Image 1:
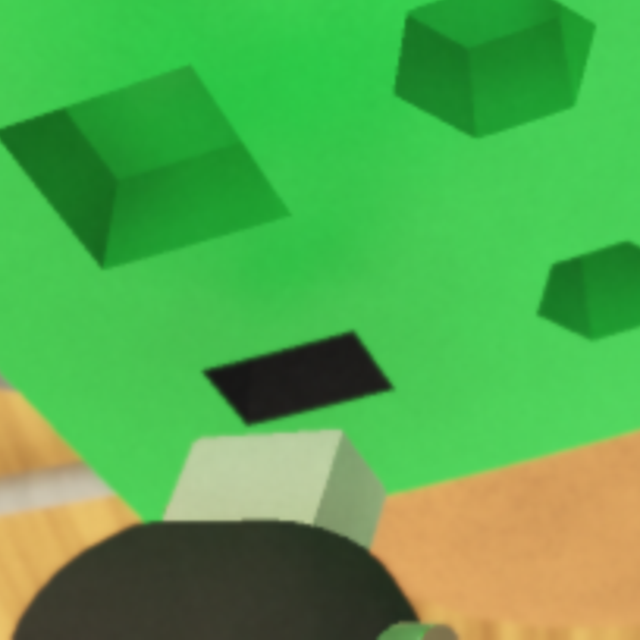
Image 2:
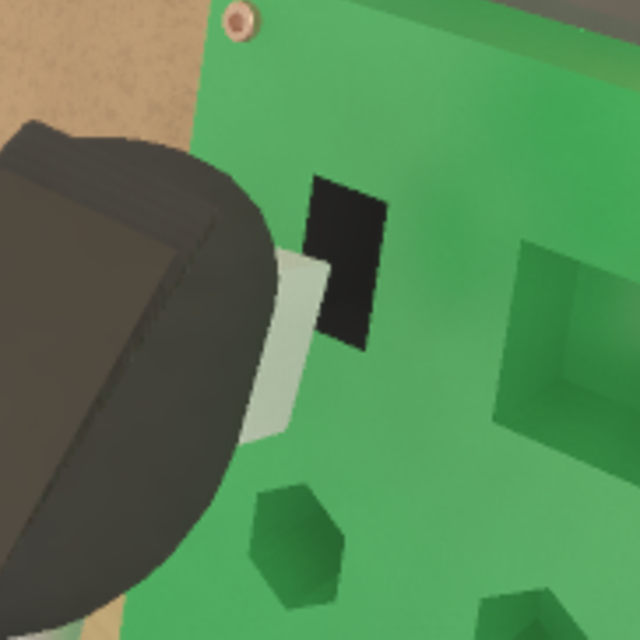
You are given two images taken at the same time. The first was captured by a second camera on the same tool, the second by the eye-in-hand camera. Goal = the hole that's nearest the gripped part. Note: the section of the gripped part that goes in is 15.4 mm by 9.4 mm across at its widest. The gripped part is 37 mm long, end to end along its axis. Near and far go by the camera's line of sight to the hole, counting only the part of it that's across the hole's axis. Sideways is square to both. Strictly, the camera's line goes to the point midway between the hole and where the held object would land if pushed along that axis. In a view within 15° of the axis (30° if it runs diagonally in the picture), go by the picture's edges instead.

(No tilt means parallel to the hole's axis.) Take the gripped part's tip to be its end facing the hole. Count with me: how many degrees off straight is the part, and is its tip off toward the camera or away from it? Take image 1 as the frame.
2 degrees, toward the camera.
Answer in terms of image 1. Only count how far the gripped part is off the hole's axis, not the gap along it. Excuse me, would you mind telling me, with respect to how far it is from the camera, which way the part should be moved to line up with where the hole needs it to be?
Farther from the camera
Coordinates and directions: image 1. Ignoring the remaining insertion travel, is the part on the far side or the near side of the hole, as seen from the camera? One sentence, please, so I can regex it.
It is on the near side.
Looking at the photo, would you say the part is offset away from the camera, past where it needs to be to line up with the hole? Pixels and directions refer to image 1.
No
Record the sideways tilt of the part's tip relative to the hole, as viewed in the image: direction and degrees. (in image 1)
Right, 14°
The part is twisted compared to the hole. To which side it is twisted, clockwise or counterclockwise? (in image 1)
Counterclockwise
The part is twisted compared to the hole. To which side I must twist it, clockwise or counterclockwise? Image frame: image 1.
Clockwise
